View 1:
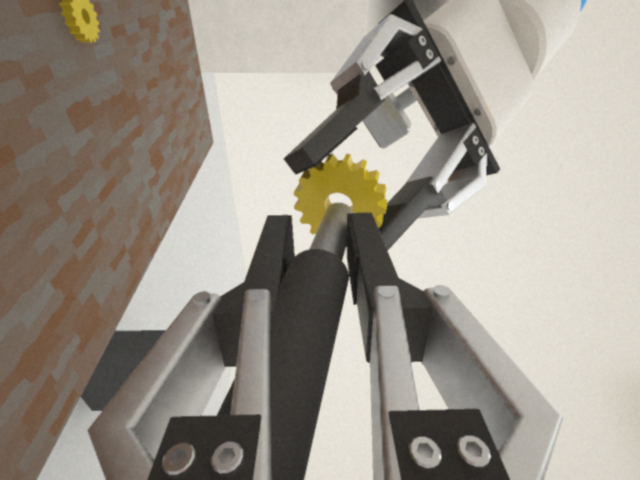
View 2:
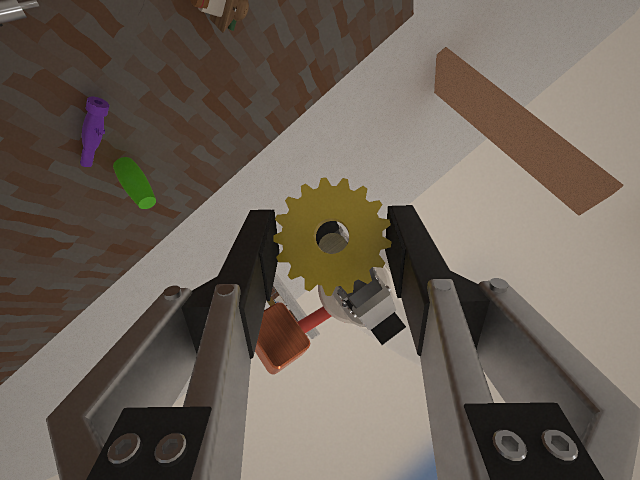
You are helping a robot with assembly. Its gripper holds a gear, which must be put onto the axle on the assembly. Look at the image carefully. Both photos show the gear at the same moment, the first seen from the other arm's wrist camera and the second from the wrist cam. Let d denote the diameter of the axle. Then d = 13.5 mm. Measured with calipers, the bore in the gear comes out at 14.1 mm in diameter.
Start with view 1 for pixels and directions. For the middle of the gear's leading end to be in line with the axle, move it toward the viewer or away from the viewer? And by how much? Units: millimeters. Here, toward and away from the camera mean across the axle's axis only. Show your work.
Leading end at (338, 205), axle at (339, 215)
Gap along the axis ≈ 13.7 mm
Pushed straight on, it lands at (333, 218)
Its miss has a component of 4.6 px away from the viewer
Scale that way ≈ 1.9 px/mm
Offset = 4.6 / 1.9 = 2.4 mm
Answer: toward, 2.4 mm

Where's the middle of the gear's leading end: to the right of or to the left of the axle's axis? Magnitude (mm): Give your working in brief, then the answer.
Leading end at (338, 205), axle at (339, 215)
Gap along the axis ≈ 13.7 mm
Pushed straight on, it lands at (333, 218)
Its miss has a component of 4.5 px to the left
Scale that way ≈ 2.15 px/mm
Offset = 4.5 / 2.15 = 2.1 mm
Answer: left, 2.1 mm

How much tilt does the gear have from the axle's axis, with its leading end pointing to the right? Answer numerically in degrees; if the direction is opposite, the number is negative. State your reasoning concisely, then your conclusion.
Leading end at (338, 205)
10 mm back along its center line: (341, 196)
If it were straight, that would be at (341, 197)
The difference has a component of 0.0 px to the left
At about 1.91 px/mm, that's 0.0 / 1.91 = 0.0 mm
Its back end leans asin(0.0 / 10) = 0° that way
Answer: 0

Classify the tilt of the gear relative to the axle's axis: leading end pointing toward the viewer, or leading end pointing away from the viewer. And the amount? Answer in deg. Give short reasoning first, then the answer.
Leading end at (338, 205)
10 mm back along its center line: (341, 196)
If it were straight, that would be at (341, 197)
The difference has a component of 1.0 px toward the viewer
At about 1.75 px/mm, that's 1.0 / 1.75 = 0.6 mm
Its back end leans asin(0.6 / 10) = 3° that way, so its leading end points away from the viewer
Answer: away, 3°
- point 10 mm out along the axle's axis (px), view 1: (342, 206)
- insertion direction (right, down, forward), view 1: [-0.20, 0.51, -0.84]
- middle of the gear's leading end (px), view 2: (332, 237)
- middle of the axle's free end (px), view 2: (333, 247)
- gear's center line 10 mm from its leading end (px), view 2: (331, 236)
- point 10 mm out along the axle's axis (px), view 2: (333, 245)
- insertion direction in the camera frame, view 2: [0.04, 0.09, 0.99]
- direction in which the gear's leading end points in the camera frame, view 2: [0.07, 0.05, 1.00]
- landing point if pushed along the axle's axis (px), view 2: (332, 240)
